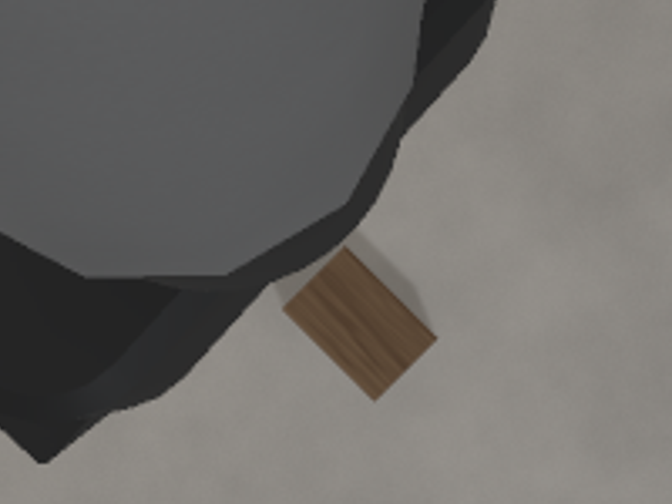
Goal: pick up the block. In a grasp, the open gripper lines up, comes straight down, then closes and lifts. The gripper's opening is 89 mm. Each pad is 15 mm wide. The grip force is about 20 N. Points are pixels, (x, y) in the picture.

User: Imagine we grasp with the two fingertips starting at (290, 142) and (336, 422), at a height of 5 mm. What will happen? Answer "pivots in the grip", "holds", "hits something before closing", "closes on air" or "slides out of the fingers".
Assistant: slides out of the fingers
